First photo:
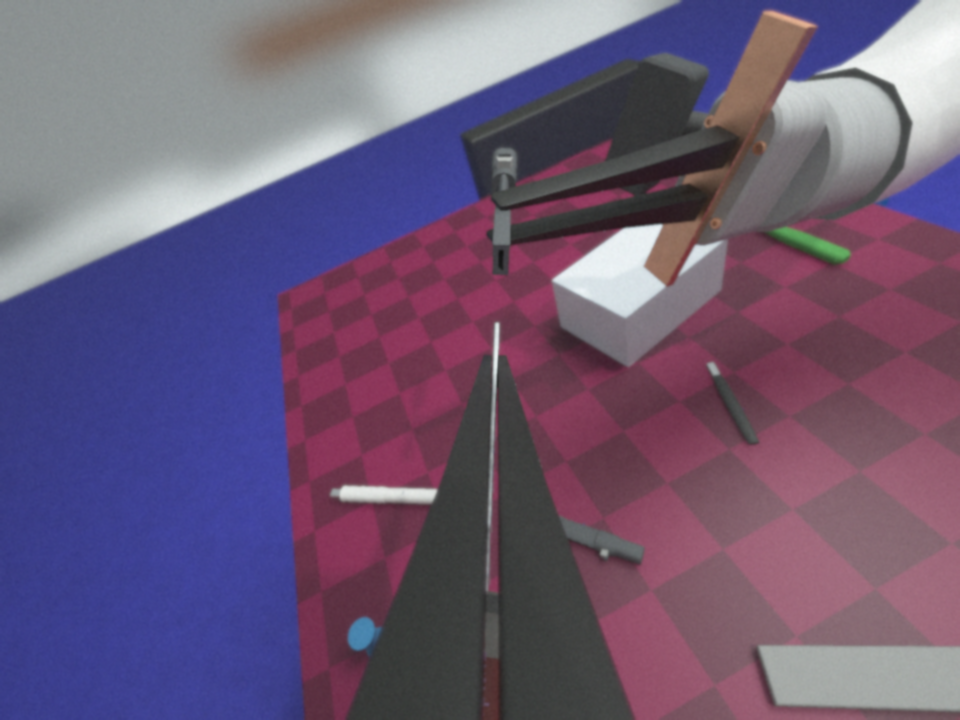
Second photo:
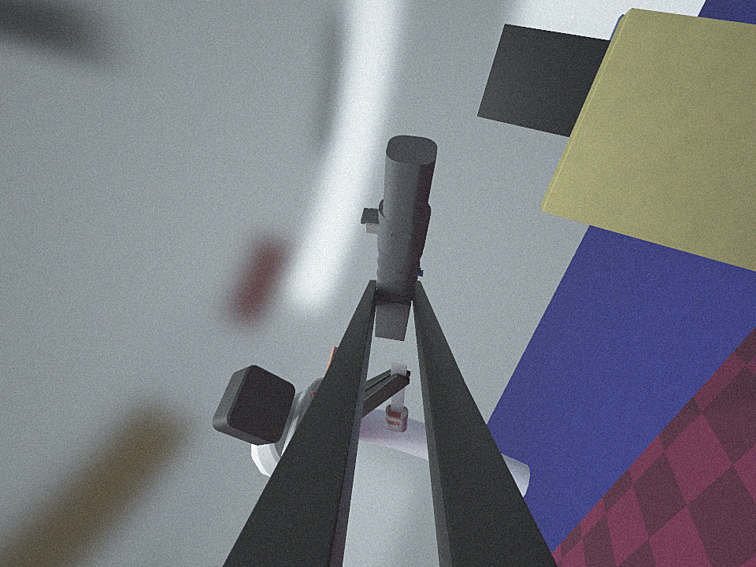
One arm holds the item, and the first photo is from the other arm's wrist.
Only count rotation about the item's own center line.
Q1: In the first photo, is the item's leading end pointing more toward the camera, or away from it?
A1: toward
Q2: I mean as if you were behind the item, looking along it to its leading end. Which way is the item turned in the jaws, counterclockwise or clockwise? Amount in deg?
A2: 7° clockwise
